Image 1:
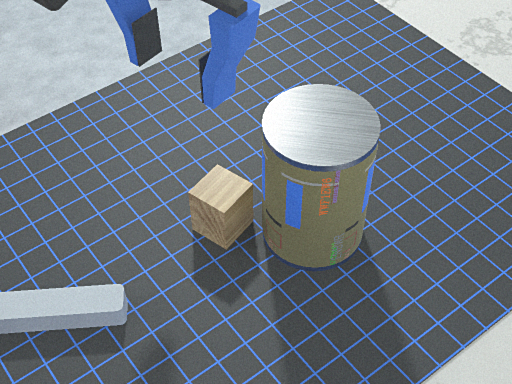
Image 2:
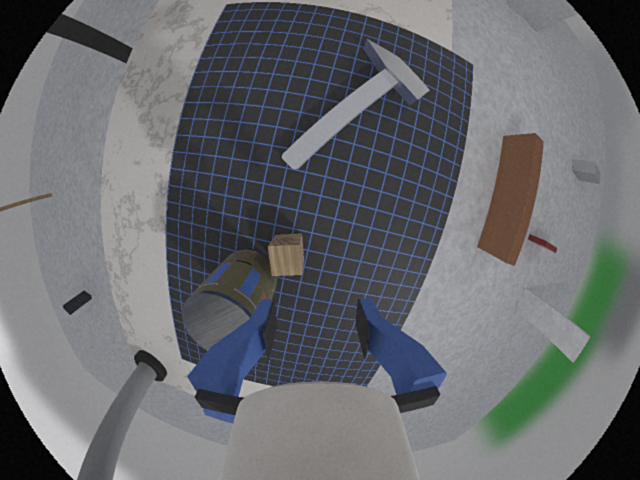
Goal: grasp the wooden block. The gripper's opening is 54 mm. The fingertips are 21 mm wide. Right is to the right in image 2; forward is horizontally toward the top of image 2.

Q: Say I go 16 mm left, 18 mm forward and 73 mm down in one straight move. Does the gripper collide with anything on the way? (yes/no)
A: no
